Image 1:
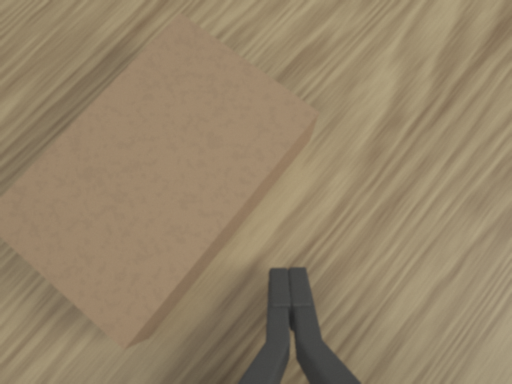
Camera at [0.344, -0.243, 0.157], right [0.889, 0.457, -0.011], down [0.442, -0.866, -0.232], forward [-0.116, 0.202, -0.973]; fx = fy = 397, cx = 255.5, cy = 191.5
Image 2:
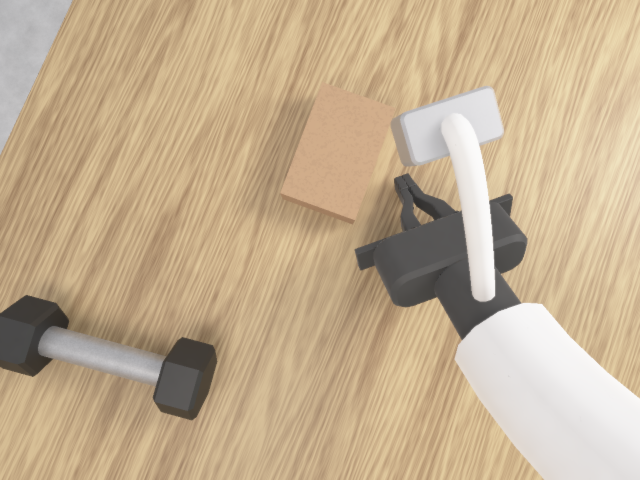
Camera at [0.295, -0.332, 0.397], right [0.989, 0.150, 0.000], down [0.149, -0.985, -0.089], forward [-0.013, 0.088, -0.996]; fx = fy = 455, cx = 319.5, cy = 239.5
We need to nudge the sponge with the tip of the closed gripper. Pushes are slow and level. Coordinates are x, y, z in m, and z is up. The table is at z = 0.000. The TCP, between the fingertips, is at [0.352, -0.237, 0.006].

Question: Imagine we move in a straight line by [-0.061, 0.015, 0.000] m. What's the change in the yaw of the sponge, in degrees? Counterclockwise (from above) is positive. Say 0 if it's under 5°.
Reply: 0

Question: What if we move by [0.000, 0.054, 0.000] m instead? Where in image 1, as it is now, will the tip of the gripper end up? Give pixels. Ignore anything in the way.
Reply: [346, 158]

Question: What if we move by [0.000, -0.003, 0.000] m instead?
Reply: [284, 287]
